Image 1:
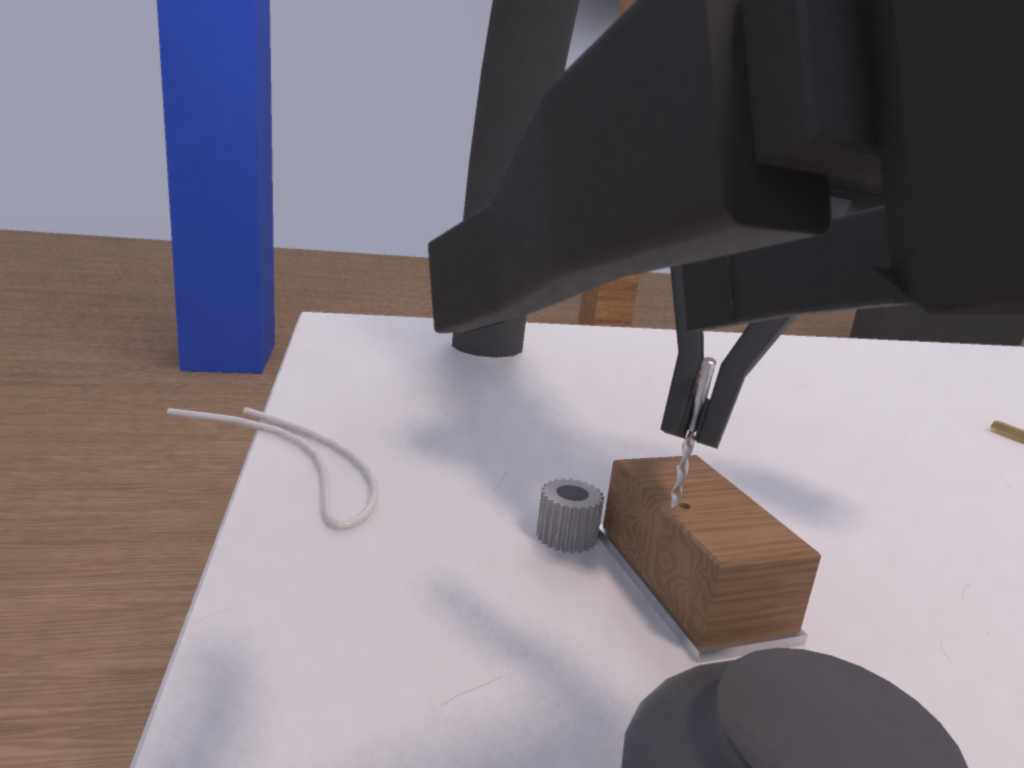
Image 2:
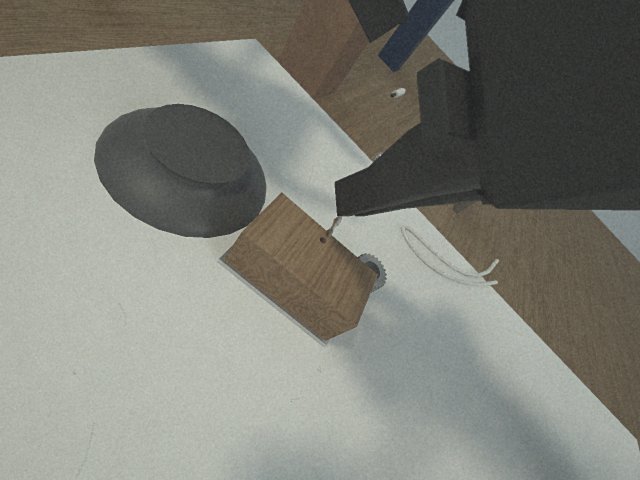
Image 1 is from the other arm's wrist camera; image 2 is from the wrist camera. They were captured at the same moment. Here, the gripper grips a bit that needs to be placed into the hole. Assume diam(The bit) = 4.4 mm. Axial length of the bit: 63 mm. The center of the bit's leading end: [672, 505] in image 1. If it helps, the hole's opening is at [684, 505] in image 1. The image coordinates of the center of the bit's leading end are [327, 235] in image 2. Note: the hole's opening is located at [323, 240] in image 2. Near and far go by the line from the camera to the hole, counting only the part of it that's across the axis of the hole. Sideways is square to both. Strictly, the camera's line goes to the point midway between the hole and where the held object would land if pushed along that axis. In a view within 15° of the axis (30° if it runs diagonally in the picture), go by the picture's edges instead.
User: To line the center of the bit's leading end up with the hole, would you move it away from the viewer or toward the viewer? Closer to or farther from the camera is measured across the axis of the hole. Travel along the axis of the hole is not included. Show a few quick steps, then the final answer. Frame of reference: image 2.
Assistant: Image 2: leading end at [327, 235], hole at [323, 240]
Image 1: leading end at [672, 505], hole at [684, 505]
Let g be the gap along the axis, d the offset away from image 2's camera, and s the offset downward in image 2
s ≈ -0.7 mm
In image 2 it looks 4.0 mm out along the axis: 0.7 g + 0.71 d = 4.0
In image 1 it looks -0.8 mm out along the axis: 0.89 g - 0.2 d + 0.4 s = -0.8
Solving: g = 0.6 mm, d = 5.1 mm
Answer: toward

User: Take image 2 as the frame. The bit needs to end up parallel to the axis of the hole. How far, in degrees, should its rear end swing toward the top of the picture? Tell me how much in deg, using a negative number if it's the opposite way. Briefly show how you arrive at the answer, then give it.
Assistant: Leading end at [327, 235]
10 mm back along its center line: [334, 225]
If it were straight, that would be at [336, 227]
The difference has a component of 2.8 px toward the top of the picture
At about 1.67 px/mm, that's 2.8 / 1.67 = 1.7 mm
Its rear end leans asin(1.7 / 10) = 10° that way, so its leading end points toward the bottom of the picture
Answer: -10
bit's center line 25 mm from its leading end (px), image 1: [686, 451]
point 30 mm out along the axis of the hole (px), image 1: [698, 434]
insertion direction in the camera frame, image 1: [-0.10, 0.94, 0.33]
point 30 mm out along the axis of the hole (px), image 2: [352, 214]
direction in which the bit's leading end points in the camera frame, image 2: [-0.41, 0.60, 0.69]
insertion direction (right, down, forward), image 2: [-0.51, 0.47, 0.72]
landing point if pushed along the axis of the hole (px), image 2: [326, 235]
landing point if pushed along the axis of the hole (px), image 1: [672, 506]

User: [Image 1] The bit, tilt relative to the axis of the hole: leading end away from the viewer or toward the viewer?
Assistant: away

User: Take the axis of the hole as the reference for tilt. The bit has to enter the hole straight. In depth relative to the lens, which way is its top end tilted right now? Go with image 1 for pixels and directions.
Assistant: Toward the lens
